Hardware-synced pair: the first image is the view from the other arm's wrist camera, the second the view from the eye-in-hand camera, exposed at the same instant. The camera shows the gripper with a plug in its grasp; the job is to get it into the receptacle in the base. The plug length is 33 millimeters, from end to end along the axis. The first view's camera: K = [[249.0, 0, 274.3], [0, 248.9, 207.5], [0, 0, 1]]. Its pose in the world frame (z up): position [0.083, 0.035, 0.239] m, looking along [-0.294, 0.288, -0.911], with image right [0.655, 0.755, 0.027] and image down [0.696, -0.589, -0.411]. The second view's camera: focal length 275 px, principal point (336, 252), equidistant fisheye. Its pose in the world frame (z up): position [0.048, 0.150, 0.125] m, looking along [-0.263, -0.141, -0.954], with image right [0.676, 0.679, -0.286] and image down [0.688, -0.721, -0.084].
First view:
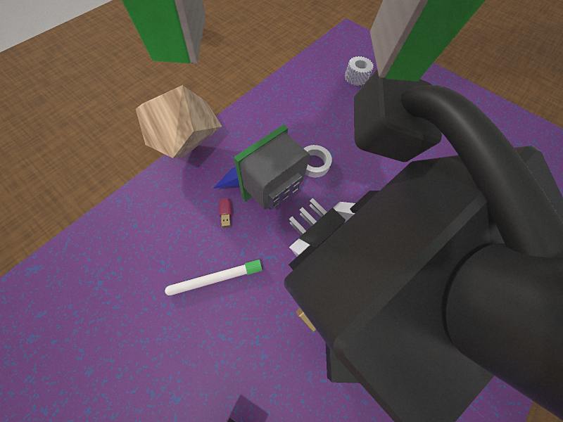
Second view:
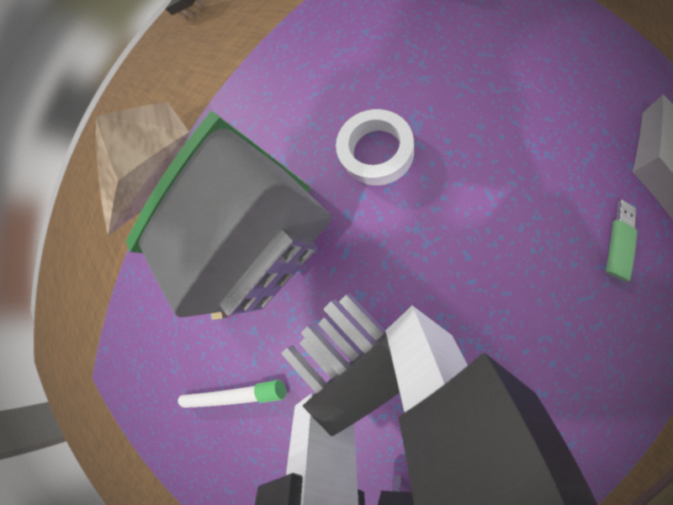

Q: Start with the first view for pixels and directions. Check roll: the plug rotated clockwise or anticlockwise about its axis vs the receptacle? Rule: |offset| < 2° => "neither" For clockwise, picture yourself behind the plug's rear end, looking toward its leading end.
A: anticlockwise
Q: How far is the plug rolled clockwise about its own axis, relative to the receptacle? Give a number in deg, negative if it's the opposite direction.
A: -9
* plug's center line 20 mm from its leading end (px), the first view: (316, 227)
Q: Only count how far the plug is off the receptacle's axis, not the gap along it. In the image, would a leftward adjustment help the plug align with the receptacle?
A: No
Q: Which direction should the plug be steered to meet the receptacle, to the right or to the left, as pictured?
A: It should be steered to the right.
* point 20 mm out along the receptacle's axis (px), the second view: (312, 324)
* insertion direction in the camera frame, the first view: [-0.65, -0.70, 0.29]
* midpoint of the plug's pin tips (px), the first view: (300, 211)
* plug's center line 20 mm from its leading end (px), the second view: (355, 366)
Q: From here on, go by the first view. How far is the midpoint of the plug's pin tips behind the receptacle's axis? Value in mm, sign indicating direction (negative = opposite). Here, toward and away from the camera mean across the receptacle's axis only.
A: 3
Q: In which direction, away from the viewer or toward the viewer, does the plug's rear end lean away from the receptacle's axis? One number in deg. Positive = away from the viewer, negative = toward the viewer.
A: -1
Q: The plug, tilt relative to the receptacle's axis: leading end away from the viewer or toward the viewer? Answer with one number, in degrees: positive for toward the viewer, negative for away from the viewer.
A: -1
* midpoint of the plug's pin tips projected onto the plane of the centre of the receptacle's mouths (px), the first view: (285, 195)
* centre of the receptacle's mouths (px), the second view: (274, 281)
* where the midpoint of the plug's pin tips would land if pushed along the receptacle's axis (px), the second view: (279, 282)
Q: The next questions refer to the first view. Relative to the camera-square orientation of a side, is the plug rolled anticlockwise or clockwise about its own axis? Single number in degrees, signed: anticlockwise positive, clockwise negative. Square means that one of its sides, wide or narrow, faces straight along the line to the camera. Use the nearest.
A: -12
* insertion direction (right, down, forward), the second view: [-0.68, -0.69, 0.26]
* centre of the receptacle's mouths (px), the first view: (286, 193)
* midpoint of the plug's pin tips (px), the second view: (315, 323)
